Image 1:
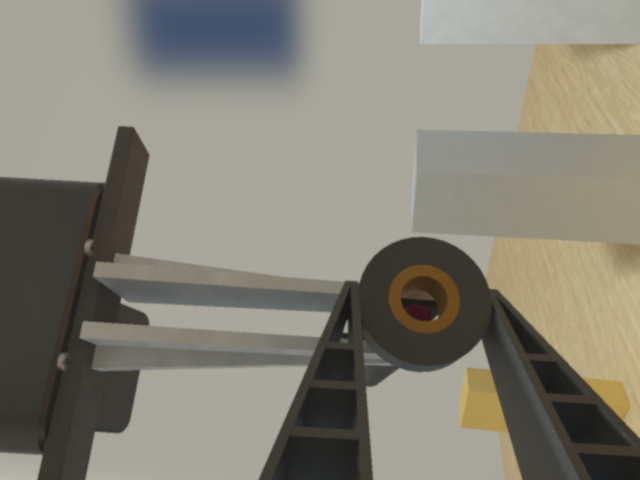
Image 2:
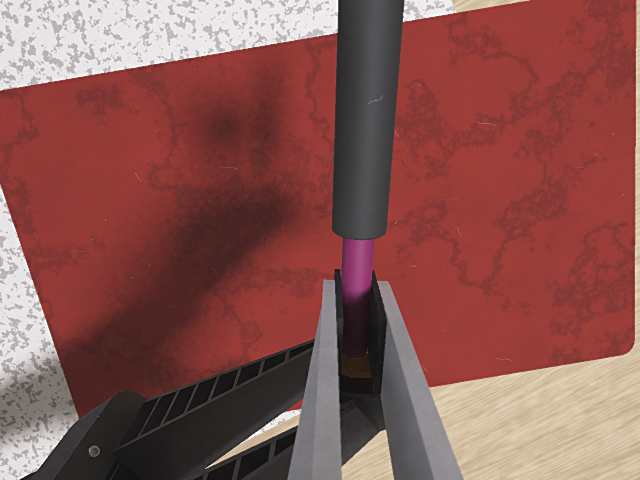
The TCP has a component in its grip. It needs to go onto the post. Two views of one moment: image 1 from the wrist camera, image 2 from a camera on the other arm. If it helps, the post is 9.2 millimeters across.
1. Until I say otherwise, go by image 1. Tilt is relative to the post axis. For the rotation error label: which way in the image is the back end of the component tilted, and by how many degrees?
Left, 3.2°
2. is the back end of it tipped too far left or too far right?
left
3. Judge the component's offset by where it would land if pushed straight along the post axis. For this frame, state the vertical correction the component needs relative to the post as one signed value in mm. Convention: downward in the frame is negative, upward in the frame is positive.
-1.9 mm
